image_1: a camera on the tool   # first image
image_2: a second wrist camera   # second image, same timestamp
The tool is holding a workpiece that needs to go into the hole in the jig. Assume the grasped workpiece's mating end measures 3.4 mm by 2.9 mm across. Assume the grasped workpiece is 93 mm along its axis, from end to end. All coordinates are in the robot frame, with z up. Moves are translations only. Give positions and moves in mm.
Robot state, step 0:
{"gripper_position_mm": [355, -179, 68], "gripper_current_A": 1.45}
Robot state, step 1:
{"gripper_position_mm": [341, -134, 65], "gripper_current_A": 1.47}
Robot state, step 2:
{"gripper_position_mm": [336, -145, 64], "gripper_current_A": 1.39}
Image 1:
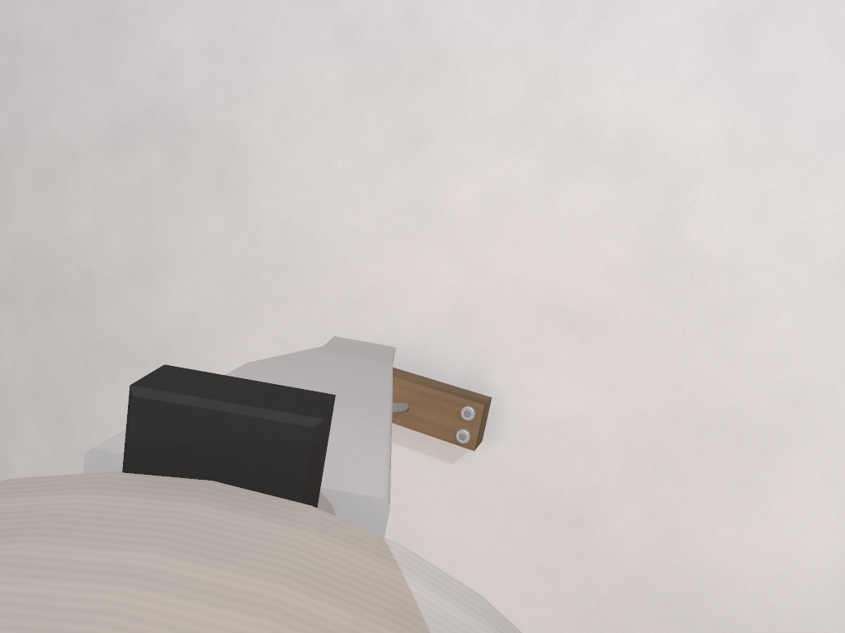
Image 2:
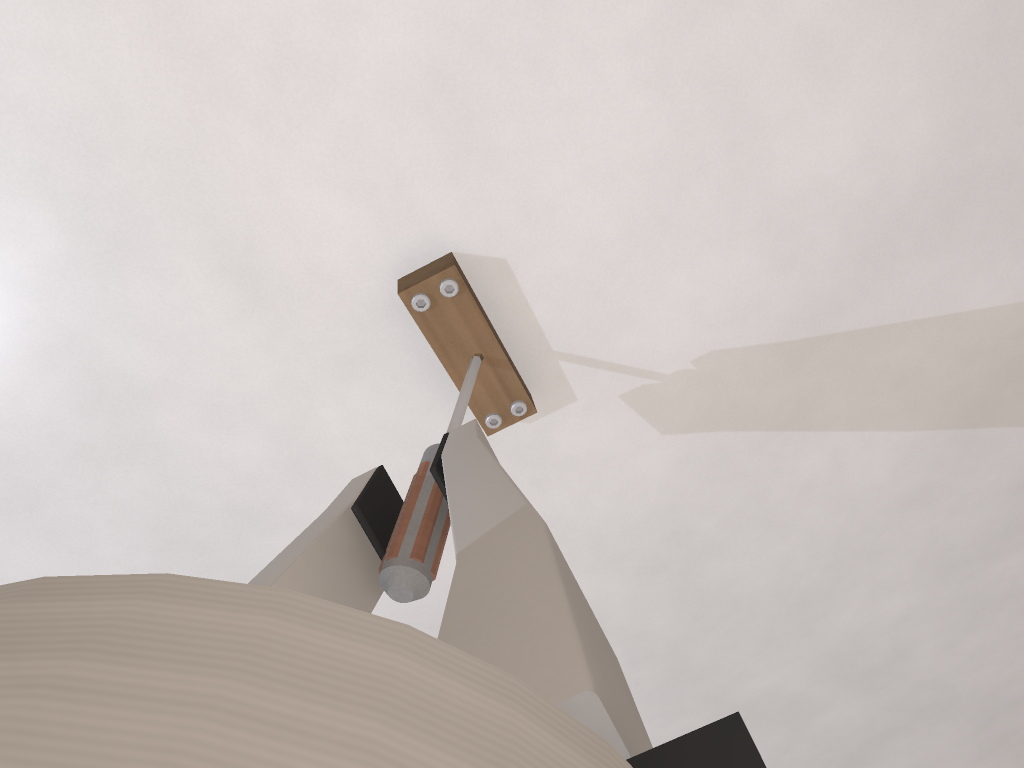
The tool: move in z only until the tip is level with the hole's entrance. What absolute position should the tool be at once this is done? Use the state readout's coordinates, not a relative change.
[336, -145, 63]

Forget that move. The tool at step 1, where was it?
[341, -134, 65]
